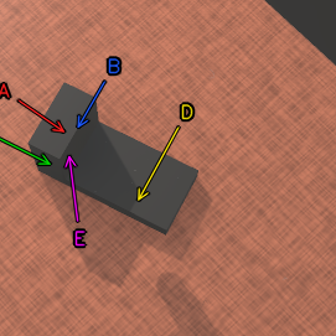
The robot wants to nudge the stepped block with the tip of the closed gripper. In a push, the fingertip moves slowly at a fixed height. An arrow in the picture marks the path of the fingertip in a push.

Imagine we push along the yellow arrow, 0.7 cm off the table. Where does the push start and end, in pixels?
From [178, 127] to [138, 199]

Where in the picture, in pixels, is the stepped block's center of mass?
[96, 155]

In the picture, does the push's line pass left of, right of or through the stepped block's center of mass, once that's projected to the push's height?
Right of it

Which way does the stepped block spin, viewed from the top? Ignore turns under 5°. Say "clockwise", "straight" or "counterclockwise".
clockwise
